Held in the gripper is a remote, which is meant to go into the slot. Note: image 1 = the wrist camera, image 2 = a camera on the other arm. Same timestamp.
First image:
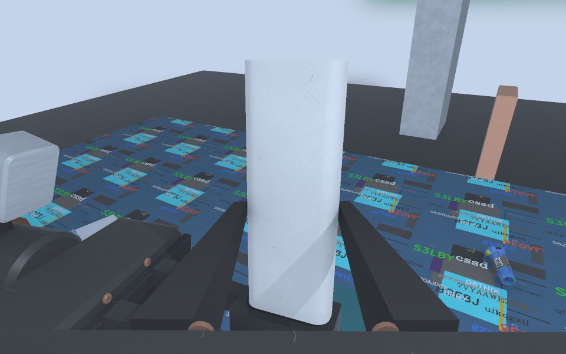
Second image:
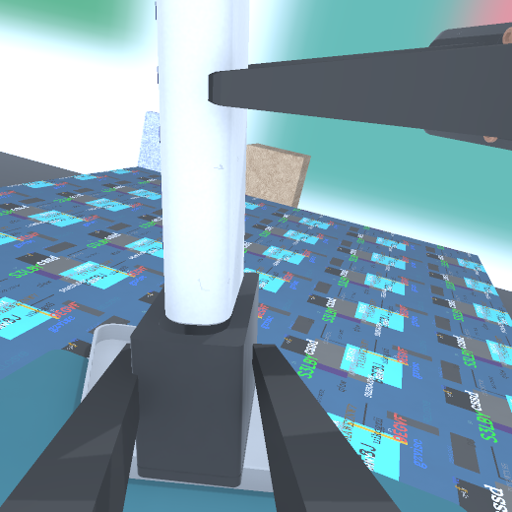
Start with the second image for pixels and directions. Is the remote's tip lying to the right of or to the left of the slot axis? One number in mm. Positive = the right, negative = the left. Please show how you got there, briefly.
Leading end at (207, 294), slot at (203, 300)
Gap along the axis ≈ 1.0 mm
Pushed straight in, it lands at (207, 298)
Its miss has a component of 4.3 px to the right
Scale that way ≈ 3.86 px/mm
Offset = 4.3 / 3.86 = 1.1 mm
=> 1.1

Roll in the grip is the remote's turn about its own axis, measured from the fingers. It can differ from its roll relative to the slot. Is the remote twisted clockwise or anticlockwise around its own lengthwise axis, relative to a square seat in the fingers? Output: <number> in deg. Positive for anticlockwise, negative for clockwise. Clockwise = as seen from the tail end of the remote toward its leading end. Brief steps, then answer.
Across its leading end, its midline runs from (180, 292) to (235, 296)
Square in the fingers, that would run from (180, 296) to (235, 292)
So it's rolled about 20° clockwise
=> -20

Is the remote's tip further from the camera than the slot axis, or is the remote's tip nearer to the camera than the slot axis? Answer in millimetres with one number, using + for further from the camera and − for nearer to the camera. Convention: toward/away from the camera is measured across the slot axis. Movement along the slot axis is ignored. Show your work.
The second image: leading end at (207, 294), slot at (203, 300)
The first image: leading end at (289, 306), slot at (285, 306)
Let g be the gap along the axis, d the offset away from the second image's camera, and s the offset to the right in the second image
s ≈ 1.1 mm
In the second image it looks 1.7 mm out along the axis: 0.93 g + 0.36 d = 1.7
In the first image it looks 1.8 mm across the axis (right is positive): 0.98 d - 0.19 s = 1.8
Solving: g = 1.0 mm, d = 2.0 mm
=> 2.0
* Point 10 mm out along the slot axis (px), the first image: (286, 288)
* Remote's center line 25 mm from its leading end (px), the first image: (290, 261)
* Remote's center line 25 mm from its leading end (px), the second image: (207, 198)
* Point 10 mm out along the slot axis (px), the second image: (203, 263)
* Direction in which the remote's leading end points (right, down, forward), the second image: [0.01, 0.94, 0.35]
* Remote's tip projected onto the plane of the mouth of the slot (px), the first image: (289, 308)

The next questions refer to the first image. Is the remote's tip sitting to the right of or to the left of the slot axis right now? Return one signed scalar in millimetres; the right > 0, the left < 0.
1.8

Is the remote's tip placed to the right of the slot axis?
Yes

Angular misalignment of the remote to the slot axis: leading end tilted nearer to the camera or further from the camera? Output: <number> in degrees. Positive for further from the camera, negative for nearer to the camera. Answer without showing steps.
0
